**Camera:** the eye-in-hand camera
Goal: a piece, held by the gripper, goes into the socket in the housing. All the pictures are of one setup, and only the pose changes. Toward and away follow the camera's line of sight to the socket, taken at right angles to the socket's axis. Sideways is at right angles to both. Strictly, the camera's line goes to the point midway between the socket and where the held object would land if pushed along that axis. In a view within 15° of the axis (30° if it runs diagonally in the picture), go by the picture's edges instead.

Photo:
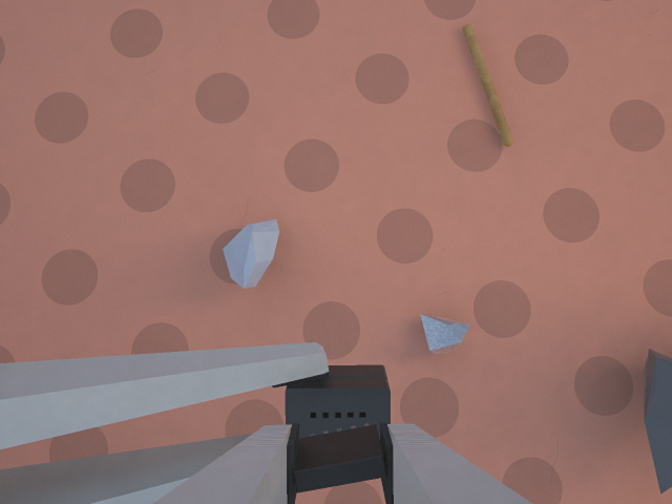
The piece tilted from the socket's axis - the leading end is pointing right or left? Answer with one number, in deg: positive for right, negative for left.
0

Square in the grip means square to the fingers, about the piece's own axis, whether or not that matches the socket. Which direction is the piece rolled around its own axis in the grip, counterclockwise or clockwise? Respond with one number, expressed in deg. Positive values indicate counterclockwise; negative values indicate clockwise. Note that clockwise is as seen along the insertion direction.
+10

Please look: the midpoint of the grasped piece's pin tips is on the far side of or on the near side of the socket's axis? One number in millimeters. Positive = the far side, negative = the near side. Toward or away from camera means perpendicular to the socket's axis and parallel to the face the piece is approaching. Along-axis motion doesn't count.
-3

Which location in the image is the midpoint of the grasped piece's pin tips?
[339, 430]

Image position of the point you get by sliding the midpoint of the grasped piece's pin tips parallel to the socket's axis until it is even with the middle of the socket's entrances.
[340, 405]

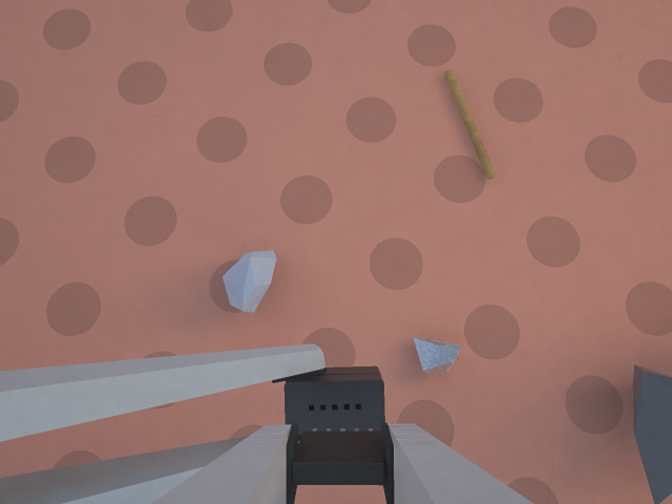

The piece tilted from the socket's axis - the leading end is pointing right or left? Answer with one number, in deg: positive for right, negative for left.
+2

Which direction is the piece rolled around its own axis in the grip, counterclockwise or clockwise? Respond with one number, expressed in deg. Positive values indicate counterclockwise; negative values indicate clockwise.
0

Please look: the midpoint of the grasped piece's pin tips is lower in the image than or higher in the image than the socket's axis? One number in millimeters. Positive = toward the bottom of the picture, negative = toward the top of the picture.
-1

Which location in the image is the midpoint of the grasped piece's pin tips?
[342, 430]

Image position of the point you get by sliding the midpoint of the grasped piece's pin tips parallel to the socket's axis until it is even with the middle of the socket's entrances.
[342, 404]

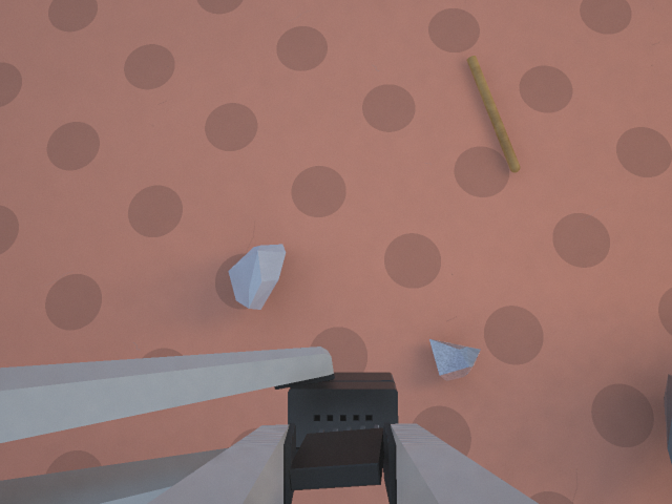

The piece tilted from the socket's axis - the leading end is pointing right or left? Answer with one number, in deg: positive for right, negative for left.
+5

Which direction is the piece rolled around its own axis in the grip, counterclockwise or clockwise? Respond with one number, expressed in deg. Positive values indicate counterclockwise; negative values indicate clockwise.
+6

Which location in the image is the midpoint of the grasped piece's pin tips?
[349, 428]

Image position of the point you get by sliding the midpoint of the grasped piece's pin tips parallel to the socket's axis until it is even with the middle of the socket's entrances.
[349, 418]

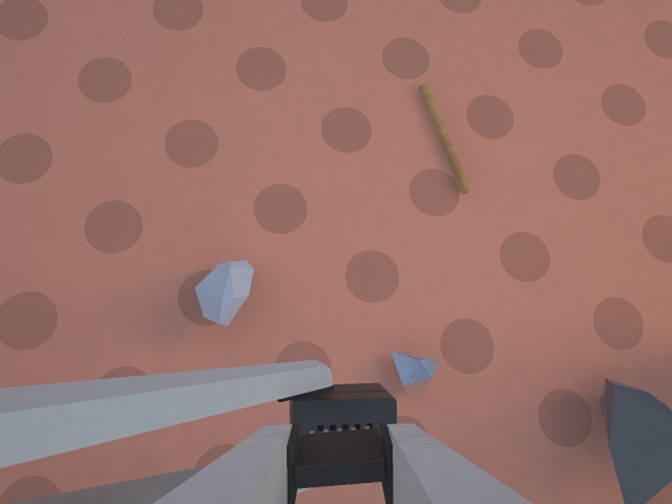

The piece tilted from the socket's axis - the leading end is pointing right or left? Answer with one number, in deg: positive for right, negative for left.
+7

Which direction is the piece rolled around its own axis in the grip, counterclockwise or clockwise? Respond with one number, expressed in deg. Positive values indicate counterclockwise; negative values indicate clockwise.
+4

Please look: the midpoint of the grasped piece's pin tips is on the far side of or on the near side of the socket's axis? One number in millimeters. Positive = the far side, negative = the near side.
-5

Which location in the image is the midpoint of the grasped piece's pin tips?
[339, 430]

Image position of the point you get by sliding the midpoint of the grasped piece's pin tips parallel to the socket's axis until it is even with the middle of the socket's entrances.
[331, 413]

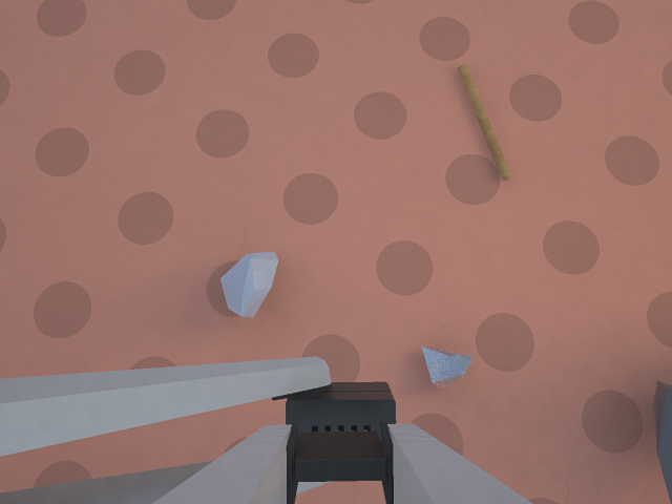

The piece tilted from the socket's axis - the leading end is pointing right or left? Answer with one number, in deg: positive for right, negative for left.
-1

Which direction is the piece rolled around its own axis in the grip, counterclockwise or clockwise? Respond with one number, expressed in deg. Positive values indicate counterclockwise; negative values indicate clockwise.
0

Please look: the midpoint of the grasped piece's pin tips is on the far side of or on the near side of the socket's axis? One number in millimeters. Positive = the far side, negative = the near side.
-2

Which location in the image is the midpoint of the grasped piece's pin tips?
[337, 432]

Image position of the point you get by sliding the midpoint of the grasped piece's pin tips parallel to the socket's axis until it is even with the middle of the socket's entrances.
[337, 422]

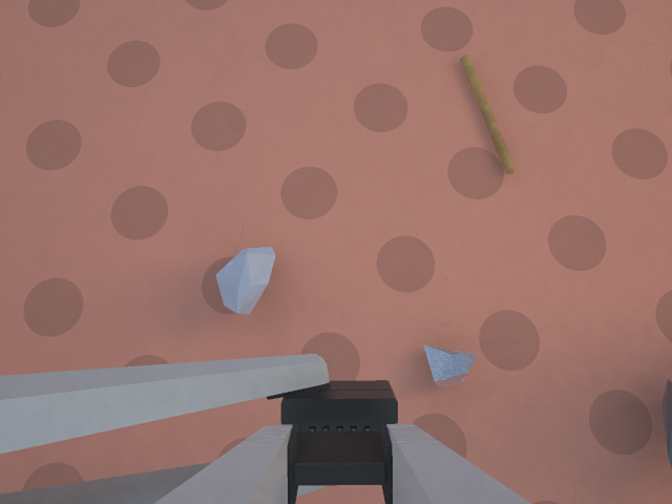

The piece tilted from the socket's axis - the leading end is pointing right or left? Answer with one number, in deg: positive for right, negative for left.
0

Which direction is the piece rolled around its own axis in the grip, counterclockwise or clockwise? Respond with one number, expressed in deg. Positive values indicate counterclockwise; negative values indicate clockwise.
0

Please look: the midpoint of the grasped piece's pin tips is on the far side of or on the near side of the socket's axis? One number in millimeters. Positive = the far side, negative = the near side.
0

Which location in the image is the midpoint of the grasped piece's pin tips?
[339, 430]

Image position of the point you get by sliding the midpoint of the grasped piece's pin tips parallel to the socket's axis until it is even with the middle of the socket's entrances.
[339, 429]
